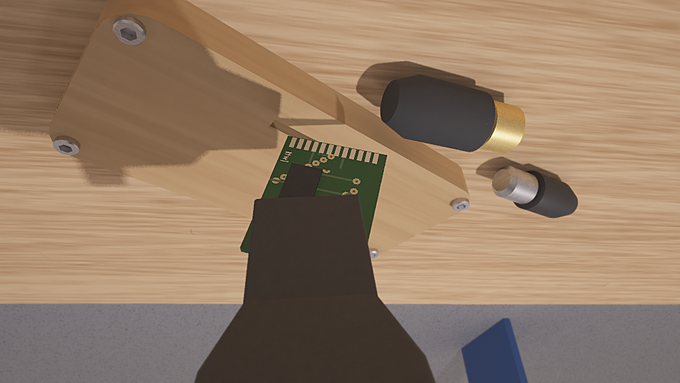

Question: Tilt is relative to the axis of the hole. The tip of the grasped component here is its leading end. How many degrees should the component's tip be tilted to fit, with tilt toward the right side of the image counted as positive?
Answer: -16.6°

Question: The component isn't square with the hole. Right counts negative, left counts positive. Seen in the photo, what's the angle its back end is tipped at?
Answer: 16.6°

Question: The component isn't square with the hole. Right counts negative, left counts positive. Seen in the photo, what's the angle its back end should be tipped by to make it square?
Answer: -16.6°

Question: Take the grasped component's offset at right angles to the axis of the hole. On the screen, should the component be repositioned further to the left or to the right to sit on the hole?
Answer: It should be repositioned further to the left.

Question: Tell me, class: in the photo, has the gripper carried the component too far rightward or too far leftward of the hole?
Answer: It has carried it too far rightward.

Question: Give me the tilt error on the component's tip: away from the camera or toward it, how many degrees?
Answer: Away from the camera, 4.4°

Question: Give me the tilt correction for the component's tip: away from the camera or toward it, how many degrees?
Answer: Toward the camera, 4.4°

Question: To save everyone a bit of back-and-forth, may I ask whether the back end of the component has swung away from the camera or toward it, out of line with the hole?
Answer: Toward

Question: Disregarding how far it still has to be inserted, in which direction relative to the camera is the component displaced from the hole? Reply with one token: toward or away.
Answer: toward

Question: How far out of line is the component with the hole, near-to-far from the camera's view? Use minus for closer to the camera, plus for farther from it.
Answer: -8 mm

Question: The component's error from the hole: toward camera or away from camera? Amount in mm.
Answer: Toward camera, 8 mm.

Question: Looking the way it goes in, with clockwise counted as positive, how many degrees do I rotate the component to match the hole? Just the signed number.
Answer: +38.9

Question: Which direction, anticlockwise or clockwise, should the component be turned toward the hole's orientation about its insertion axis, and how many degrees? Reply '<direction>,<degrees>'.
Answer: clockwise,38.9
